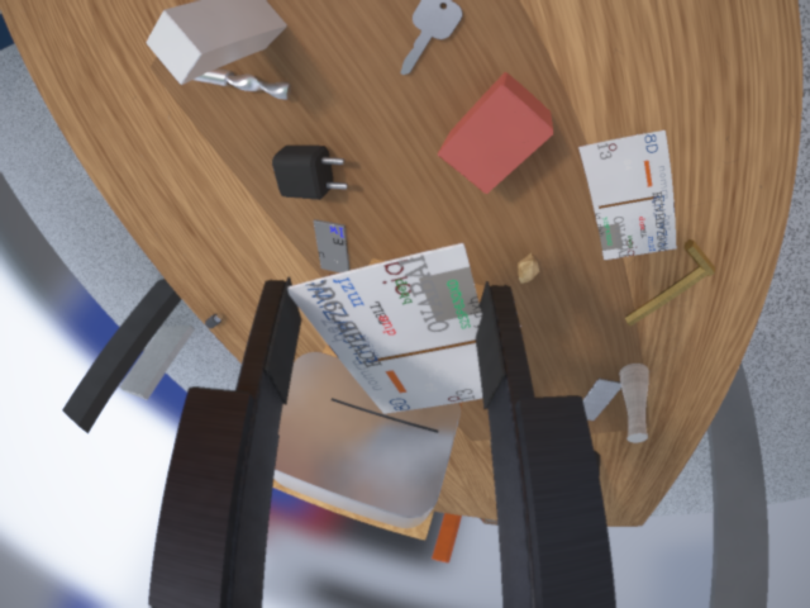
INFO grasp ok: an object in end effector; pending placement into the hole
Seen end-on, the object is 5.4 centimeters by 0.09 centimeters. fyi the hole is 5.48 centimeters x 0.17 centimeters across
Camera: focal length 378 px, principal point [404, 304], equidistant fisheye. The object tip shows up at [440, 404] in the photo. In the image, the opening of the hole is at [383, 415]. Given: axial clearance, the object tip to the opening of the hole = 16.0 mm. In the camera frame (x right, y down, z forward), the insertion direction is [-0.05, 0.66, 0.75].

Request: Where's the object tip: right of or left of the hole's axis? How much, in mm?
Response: 25.4 mm right
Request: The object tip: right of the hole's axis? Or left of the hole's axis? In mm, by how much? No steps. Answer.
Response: 25.4 mm right
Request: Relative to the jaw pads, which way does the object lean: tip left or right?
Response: right
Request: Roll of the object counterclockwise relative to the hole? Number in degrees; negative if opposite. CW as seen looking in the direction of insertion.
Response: +17.0
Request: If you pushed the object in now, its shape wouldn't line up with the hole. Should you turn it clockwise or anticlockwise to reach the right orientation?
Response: Turn it clockwise.
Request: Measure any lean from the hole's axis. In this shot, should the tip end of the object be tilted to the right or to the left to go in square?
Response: It should be tilted to the left.
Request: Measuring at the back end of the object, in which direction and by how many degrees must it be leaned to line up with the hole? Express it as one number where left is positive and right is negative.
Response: -20.7°
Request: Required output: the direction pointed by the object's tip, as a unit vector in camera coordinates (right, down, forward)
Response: [0.30, 0.64, 0.70]
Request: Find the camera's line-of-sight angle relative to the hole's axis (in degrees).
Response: 24.2
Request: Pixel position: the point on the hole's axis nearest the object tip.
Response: [383, 401]
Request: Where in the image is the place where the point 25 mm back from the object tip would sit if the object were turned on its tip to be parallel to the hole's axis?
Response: [449, 376]
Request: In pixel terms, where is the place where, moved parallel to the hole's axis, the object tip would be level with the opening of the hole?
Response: [436, 418]
